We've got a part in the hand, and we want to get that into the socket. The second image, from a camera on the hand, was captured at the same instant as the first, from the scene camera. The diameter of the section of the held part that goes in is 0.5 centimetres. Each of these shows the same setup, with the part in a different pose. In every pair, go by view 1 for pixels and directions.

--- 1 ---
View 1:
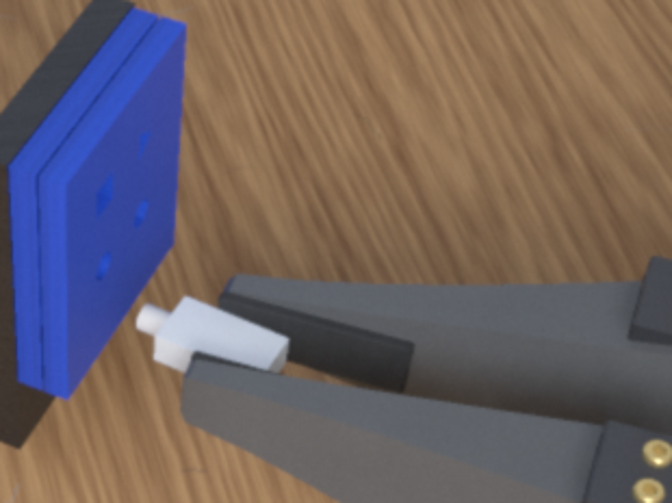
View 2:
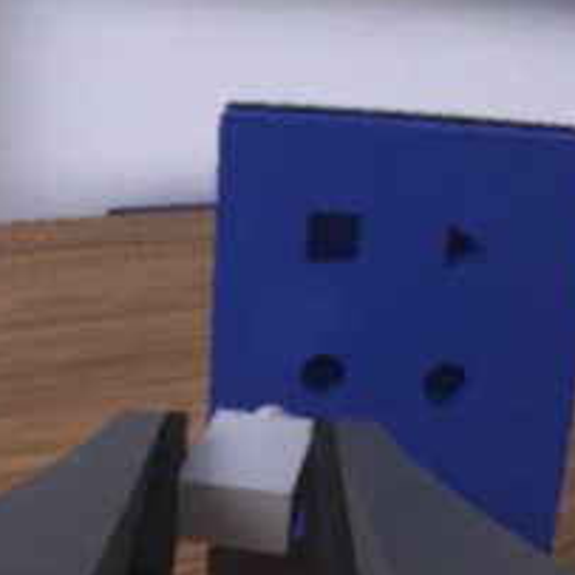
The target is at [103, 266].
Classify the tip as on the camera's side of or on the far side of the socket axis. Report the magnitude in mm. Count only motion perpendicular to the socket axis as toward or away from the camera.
0.9 mm to the camera's side

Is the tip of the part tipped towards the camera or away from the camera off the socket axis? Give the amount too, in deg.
2° away
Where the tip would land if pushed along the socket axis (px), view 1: [90, 297]

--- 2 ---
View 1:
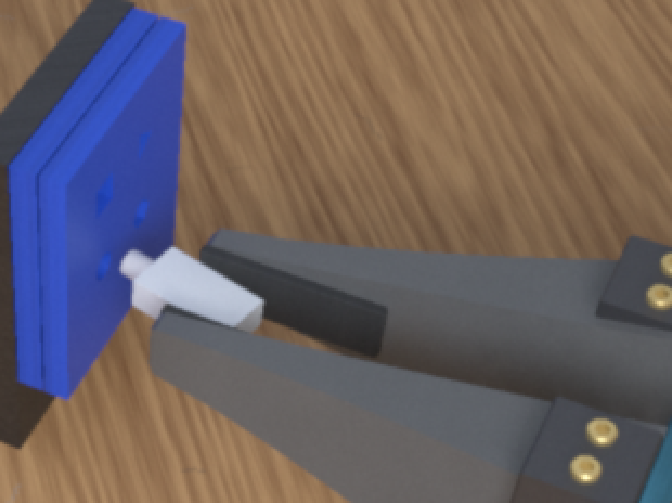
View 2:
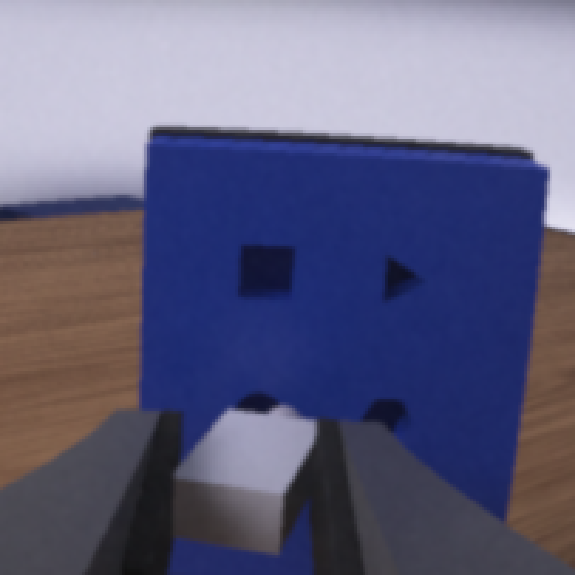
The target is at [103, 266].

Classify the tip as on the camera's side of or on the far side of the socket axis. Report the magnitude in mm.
2.1 mm to the far side

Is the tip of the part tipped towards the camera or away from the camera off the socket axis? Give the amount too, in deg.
9° away
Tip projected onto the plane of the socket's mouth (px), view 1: [111, 255]

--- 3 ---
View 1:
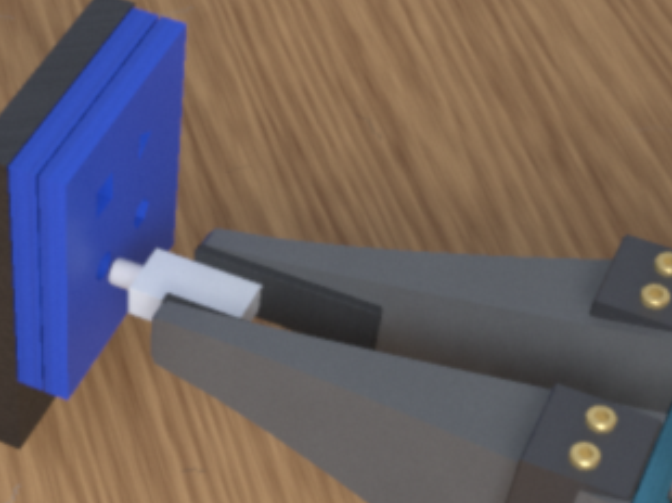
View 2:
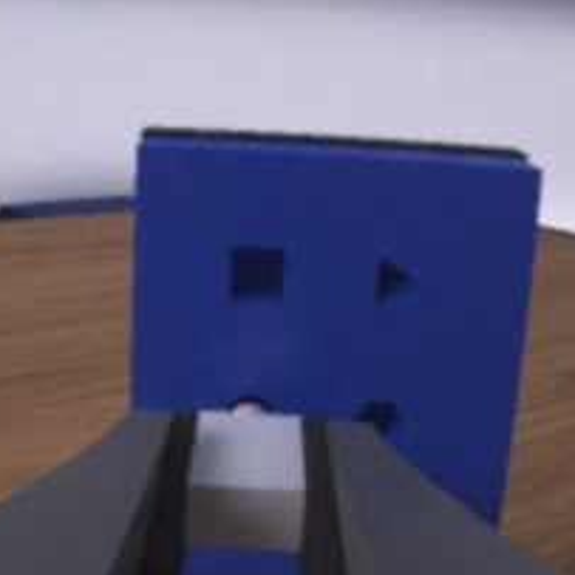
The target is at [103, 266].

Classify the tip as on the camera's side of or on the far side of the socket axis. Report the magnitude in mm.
0.0 mm

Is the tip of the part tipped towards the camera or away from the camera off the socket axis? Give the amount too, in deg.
0°
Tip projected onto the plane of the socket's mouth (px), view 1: [103, 266]

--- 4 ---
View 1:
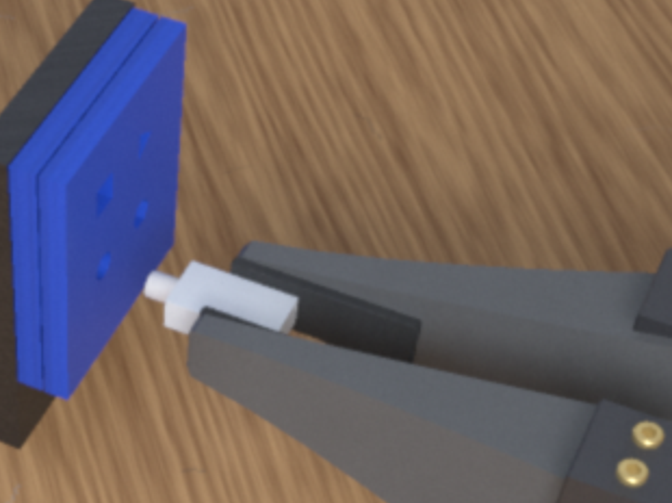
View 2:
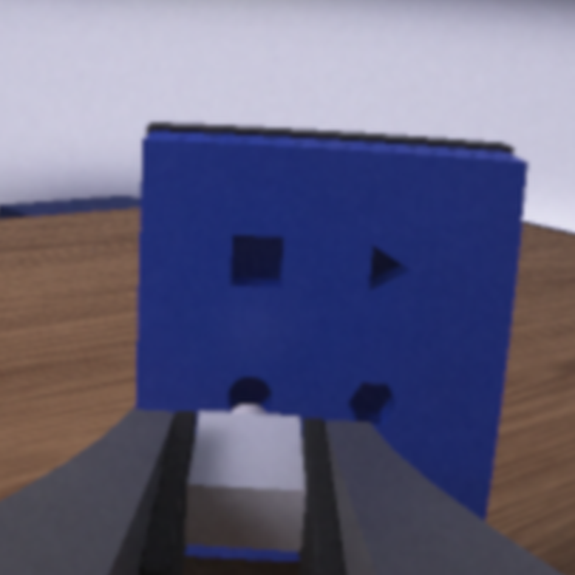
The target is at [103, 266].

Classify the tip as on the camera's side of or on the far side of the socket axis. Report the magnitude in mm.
0.0 mm

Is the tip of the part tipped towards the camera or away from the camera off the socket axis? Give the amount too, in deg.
0°
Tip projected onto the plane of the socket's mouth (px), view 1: [103, 266]

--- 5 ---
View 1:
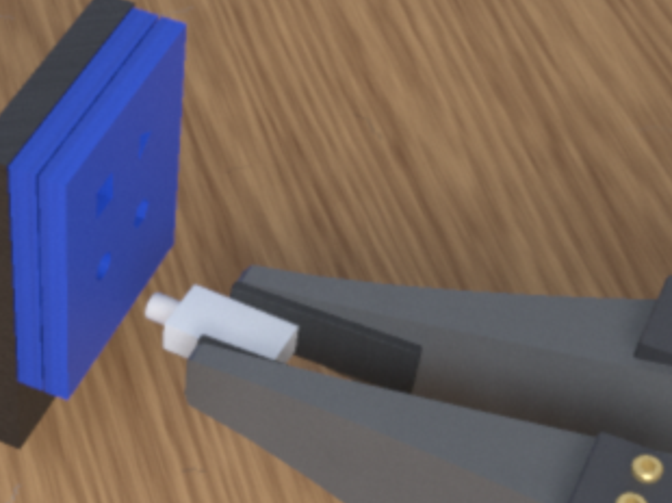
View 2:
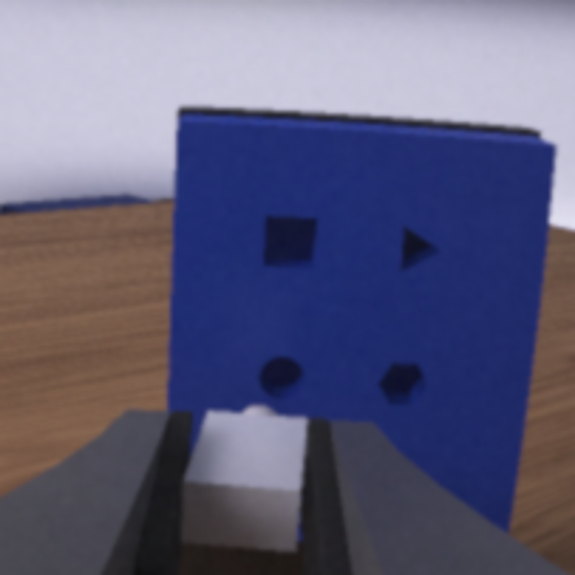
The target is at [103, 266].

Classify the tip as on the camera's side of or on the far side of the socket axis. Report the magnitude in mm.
0.0 mm

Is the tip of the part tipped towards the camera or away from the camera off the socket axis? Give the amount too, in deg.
3° away
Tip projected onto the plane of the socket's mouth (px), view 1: [96, 284]

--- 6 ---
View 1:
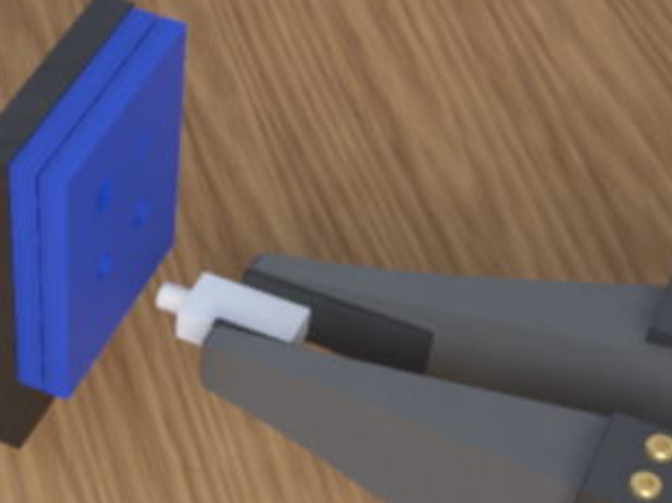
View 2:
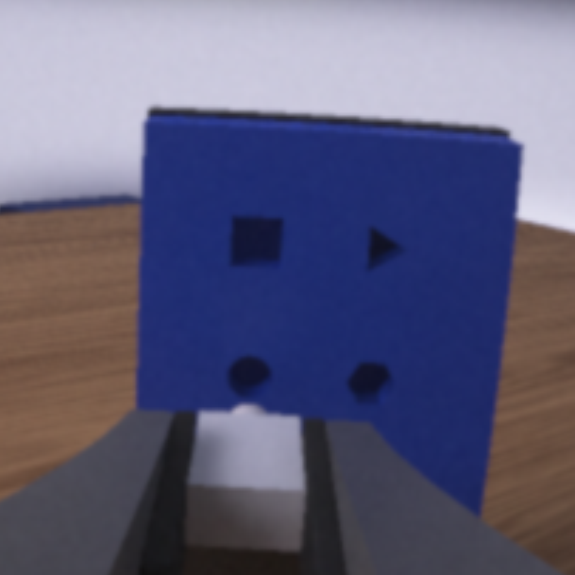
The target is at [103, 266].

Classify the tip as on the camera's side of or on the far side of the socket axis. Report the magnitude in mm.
1.6 mm to the far side

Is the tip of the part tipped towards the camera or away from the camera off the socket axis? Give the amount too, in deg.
0°
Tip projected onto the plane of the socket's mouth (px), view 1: [103, 273]
